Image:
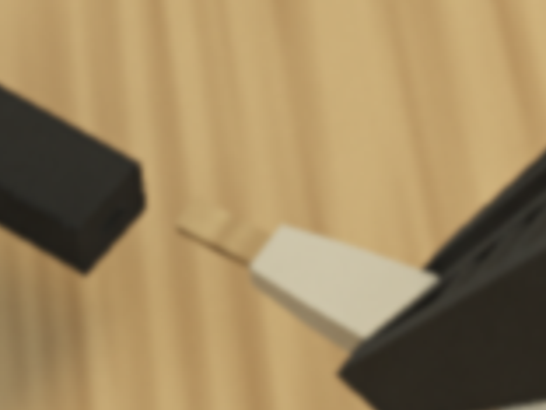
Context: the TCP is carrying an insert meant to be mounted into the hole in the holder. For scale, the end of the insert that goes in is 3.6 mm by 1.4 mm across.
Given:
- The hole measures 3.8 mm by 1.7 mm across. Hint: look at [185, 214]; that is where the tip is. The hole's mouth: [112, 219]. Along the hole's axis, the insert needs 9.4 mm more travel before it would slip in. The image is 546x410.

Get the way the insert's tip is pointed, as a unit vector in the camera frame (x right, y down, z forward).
[-0.85, -0.39, 0.34]

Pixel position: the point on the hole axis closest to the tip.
[189, 263]

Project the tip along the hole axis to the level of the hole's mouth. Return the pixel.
[107, 170]

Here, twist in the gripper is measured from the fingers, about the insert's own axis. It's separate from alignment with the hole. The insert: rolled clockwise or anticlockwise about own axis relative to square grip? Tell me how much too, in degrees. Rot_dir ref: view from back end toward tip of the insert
Can't tell exactly from this view: probably between 9° clockwise and 34° anticlockwise. A closer look or another angle would help.

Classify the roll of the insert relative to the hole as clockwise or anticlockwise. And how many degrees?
Can't tell exactly from this view: probably between 27° clockwise and 16° anticlockwise. I'd look again from closer, or from another side.

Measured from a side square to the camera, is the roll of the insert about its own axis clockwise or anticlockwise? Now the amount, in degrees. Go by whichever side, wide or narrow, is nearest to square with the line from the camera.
Can't tell exactly from this view: probably between 37° clockwise and 6° anticlockwise. I'd look again from closer, or from another side.

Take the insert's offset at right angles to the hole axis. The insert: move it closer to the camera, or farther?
Farther

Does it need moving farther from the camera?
Yes.

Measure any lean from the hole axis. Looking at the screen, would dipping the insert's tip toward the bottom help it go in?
No

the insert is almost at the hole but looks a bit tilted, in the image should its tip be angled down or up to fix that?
its tip should be angled up.
